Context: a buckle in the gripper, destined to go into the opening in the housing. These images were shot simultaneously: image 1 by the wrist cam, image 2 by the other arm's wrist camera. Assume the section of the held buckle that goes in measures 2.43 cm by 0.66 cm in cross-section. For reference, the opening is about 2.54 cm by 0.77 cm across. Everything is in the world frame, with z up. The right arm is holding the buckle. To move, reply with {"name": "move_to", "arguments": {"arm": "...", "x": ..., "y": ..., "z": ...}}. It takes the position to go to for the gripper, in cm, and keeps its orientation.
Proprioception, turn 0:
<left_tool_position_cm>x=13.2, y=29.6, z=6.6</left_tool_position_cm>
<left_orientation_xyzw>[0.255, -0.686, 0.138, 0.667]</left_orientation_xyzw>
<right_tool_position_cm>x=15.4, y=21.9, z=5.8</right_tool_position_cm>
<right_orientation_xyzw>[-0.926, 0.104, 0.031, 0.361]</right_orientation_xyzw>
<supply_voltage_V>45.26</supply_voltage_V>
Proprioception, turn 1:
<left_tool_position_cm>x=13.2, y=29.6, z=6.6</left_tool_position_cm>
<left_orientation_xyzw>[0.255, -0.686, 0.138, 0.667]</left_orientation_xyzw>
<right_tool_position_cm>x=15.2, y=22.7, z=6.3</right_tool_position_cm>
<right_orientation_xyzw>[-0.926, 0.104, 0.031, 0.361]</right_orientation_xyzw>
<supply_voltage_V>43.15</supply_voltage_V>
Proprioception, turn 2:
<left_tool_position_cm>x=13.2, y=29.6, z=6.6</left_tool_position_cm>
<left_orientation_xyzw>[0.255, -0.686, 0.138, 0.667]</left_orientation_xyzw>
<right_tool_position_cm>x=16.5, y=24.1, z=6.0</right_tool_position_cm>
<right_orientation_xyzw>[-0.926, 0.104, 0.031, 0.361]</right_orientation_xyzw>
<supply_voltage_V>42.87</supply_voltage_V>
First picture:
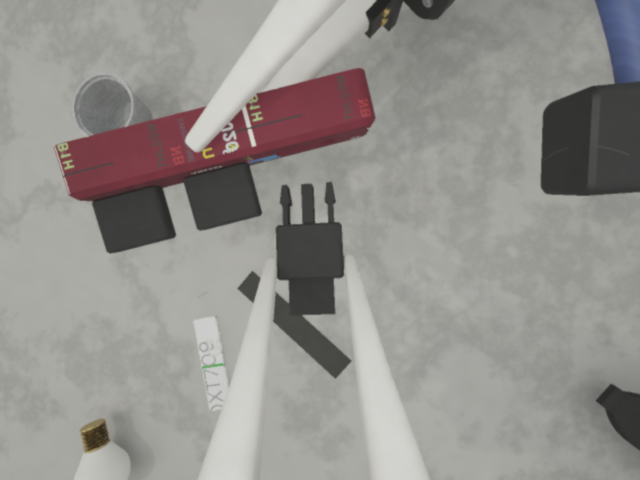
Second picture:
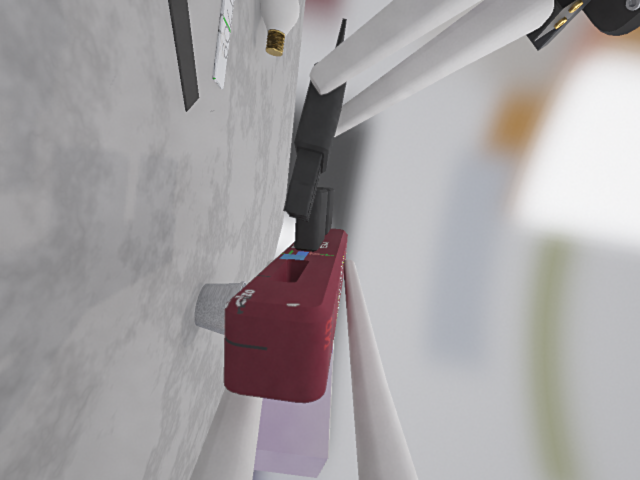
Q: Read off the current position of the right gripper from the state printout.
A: x=16.5, y=24.1, z=6.0
